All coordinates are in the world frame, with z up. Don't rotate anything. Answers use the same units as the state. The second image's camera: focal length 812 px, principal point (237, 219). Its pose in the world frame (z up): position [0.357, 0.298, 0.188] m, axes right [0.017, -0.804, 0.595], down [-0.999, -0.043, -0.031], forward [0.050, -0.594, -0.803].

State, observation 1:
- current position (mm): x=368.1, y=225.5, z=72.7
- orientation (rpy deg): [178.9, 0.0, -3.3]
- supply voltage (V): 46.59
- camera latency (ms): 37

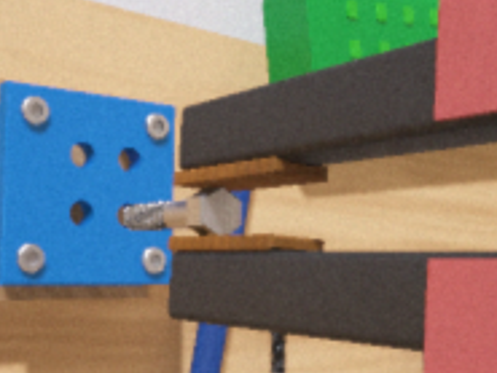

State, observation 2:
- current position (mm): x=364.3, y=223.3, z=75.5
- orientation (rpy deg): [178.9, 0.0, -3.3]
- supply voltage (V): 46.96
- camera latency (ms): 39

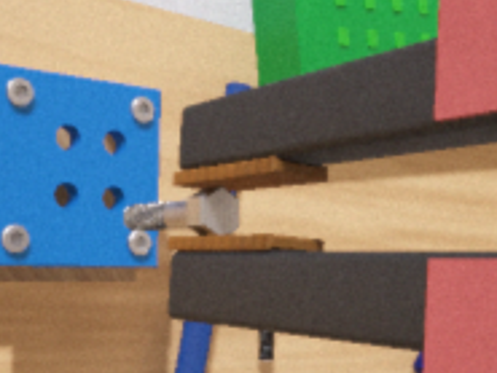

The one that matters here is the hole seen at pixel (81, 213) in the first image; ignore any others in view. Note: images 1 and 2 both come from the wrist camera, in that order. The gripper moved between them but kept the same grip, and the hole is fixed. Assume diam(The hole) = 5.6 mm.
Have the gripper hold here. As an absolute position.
x=364.3, y=223.3, z=75.5
